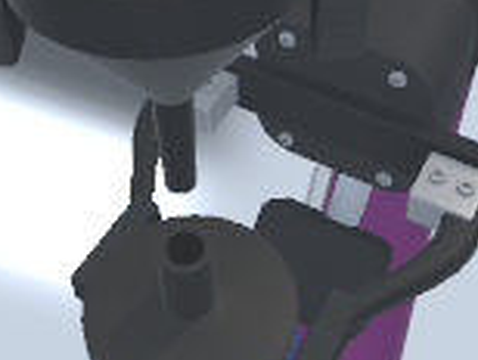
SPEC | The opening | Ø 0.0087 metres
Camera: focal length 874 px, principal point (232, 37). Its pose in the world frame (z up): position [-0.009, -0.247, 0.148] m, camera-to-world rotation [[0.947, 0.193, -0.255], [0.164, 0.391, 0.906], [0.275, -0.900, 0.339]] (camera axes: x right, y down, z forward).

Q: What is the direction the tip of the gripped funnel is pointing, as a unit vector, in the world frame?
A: [0.00, 0.89, -0.45]

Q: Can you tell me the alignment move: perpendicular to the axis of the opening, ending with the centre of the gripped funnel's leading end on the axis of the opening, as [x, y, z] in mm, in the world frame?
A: [-3.0, 2.4, 4.7]

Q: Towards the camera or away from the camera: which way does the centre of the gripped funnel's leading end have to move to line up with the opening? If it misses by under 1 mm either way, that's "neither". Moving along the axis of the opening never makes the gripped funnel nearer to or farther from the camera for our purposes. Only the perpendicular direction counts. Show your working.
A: Tip at (180, 182), opening at (184, 248)
Gap along the axis ≈ 29.0 mm
Pushed straight in, it lands at (189, 271)
Its miss has a component of 23.9 px towards the camera
Scale that way ≈ 3.98 px/mm
Offset = 23.9 / 3.98 = 6.0 mm
Answer: Away

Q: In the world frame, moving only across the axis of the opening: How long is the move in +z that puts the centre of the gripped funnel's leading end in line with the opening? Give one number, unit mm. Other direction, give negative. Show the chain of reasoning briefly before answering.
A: Move right ≈ -0.4 mm, along [0.90, 0.19, 0.38]
Move away from the camera ≈ 6.0 mm, along [-0.43, 0.41, 0.81]
z: -0.4 × 0.38 + 6.0 × 0.81 = 4.7 mm
Answer: 4.7

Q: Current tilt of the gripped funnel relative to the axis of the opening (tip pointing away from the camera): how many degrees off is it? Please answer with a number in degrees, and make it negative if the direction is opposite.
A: 0
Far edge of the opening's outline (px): (183, 231)
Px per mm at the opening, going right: 4.7
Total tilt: 0°
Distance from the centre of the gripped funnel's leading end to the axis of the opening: 6.0 mm
